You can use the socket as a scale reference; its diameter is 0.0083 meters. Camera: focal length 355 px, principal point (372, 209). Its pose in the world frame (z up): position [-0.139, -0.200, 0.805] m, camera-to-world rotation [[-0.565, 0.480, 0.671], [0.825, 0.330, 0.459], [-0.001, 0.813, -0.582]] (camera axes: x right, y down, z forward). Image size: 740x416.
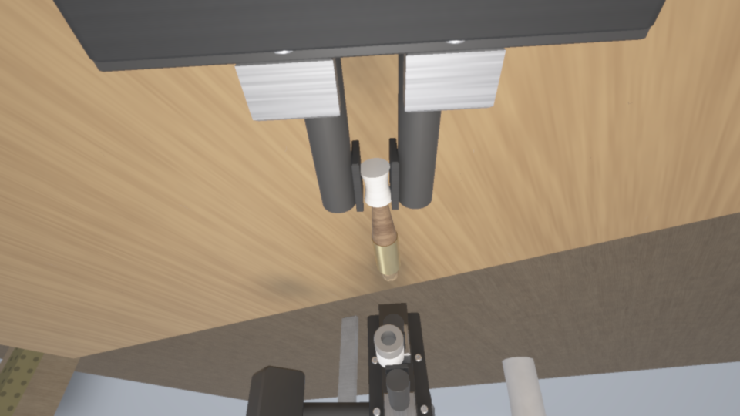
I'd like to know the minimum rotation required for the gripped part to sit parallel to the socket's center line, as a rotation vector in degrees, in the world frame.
[0, 0, -2]
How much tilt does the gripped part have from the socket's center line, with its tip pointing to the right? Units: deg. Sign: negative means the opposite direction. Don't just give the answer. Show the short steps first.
Tip at (390, 274)
50 mm back along its center line: (378, 197)
If it were straight, that would be at (383, 196)
The difference has a component of 5.1 px to the left
At about 2.85 px/mm, that's 5.1 / 2.85 = 1.8 mm
Its tail end leans asin(1.8 / 50) = 2° that way, so its tip points to the right
=> 2
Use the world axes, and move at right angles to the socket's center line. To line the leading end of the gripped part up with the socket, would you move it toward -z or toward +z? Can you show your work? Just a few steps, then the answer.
Move to the right ≈ -4.0 mm, along [-0.62, 0.78, -0.07]
Move further from the camera ≈ -7.3 mm, along [0.15, 0.03, -0.99]
z: -4.0 × -0.07 + -7.3 × -0.99 = 7.5 mm
=> +z
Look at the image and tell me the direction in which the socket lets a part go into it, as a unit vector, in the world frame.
[0.77, 0.63, 0.13]
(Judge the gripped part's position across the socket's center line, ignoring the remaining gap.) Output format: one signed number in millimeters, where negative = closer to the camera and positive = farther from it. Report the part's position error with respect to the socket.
7.3
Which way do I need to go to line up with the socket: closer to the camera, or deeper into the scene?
Closer to the camera.
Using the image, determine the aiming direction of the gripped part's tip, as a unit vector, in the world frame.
[0.75, 0.65, 0.13]
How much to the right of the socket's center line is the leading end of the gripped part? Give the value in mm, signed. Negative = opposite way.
4.0
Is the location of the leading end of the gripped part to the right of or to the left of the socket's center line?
right
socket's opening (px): (388, 338)
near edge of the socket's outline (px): (389, 345)
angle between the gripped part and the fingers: 4 degrees
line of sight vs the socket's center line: 23 degrees
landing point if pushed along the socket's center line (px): (394, 324)
